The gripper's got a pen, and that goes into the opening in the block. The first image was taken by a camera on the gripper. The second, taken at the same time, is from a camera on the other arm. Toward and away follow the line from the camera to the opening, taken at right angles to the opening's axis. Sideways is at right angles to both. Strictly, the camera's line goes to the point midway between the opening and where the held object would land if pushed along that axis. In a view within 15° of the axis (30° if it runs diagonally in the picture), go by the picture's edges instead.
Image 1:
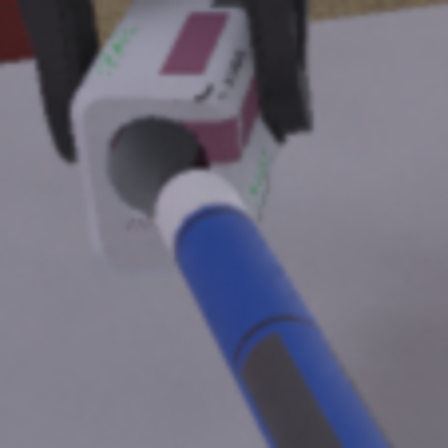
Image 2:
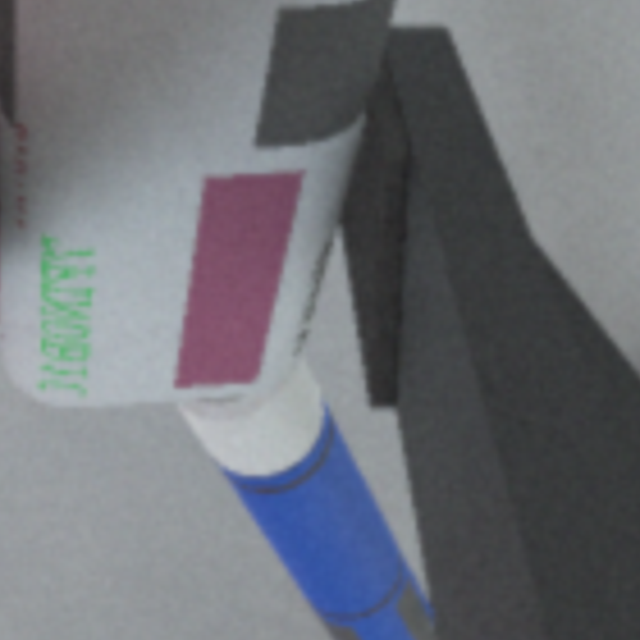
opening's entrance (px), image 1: (158, 169)
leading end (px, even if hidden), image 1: (196, 210)
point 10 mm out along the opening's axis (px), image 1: (144, 198)
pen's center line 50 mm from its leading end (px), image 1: (289, 376)
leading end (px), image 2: (225, 353)
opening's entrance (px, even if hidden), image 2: (144, 275)
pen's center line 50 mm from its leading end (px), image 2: (353, 573)
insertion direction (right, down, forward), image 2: [0.07, -0.56, -0.82]
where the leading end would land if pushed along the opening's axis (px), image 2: (240, 268)
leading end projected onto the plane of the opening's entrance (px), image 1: (212, 170)
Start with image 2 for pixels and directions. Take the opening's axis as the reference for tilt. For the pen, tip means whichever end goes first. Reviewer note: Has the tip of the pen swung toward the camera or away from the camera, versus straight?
The tip has swung 3° toward the camera.
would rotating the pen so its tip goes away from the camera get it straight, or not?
yes
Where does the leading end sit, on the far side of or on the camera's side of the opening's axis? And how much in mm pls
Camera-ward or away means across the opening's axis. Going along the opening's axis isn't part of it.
far side, 1.8 mm
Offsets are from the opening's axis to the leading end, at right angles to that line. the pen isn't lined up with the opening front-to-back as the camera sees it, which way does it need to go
forward, toward the camera
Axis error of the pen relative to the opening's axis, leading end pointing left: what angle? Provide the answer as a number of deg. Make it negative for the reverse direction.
20
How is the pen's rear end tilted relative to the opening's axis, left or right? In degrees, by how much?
right, 20 degrees
